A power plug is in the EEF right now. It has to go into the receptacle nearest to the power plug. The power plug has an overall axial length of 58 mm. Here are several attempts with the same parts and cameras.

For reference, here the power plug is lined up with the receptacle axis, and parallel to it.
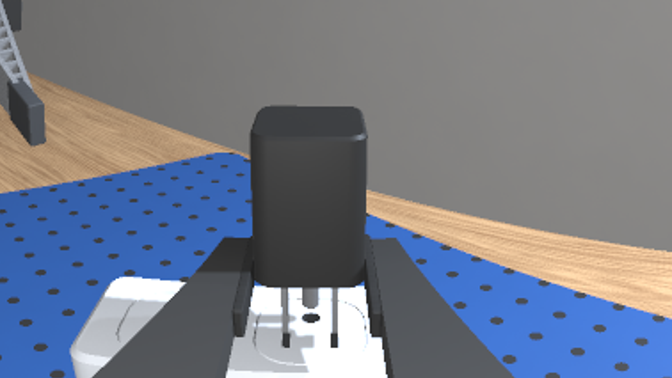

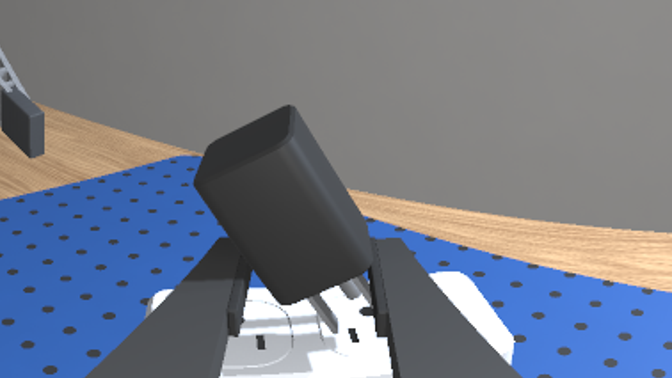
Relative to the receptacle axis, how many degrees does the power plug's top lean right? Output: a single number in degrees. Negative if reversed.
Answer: -28
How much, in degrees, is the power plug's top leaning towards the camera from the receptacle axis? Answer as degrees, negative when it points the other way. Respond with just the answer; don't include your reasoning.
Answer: 7
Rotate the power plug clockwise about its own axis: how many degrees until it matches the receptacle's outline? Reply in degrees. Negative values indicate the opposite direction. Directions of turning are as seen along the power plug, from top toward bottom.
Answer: -8
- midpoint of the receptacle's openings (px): [372, 322]
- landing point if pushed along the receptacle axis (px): [356, 325]

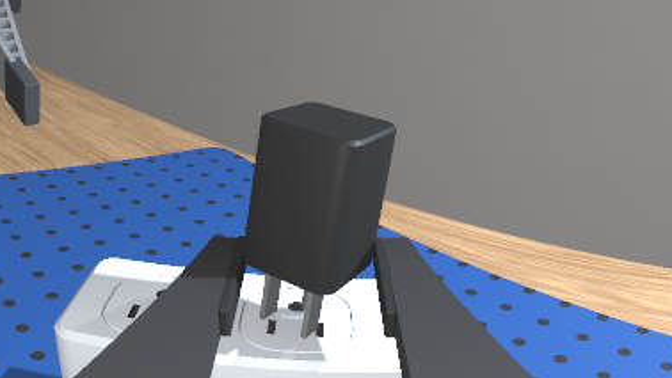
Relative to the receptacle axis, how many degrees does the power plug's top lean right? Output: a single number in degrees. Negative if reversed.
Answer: 6
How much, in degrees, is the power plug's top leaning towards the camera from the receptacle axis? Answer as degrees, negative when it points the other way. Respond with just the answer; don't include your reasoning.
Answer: -1
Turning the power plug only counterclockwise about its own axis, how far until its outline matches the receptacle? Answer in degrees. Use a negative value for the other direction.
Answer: 30
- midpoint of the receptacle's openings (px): [296, 318]
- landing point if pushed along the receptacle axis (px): [298, 321]

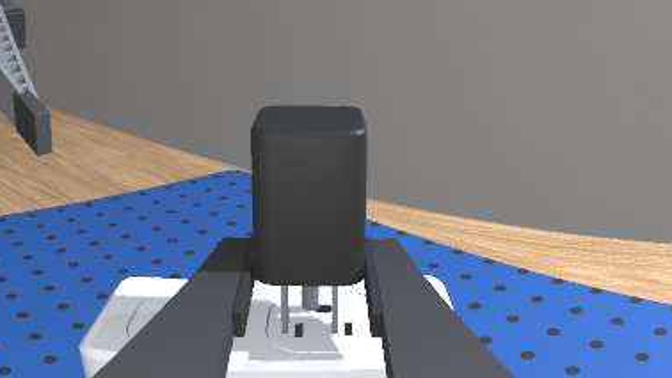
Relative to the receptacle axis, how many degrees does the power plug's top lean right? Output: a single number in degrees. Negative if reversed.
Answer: 2
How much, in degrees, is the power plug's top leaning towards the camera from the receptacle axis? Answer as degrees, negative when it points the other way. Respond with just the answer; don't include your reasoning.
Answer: 0
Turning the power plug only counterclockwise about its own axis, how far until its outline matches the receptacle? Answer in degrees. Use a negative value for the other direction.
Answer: 0
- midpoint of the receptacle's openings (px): [323, 319]
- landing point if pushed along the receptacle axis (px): [310, 319]
